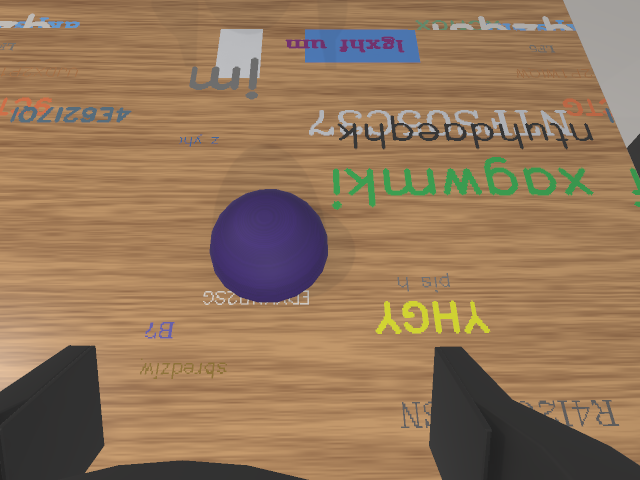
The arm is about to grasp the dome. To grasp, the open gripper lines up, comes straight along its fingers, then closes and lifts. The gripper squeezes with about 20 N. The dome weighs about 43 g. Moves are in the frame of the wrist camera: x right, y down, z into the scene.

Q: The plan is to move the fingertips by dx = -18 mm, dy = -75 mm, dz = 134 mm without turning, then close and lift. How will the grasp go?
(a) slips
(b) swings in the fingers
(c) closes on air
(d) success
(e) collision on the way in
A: c

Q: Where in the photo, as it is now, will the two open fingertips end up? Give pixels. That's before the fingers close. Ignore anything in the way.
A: (192, 158) and (332, 159)

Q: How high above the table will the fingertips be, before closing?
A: 42 mm

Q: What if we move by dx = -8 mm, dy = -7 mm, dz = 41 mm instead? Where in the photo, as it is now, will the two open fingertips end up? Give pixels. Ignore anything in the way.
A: (138, 329) and (373, 330)

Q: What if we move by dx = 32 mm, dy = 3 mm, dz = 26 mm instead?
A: (264, 375) and (525, 376)
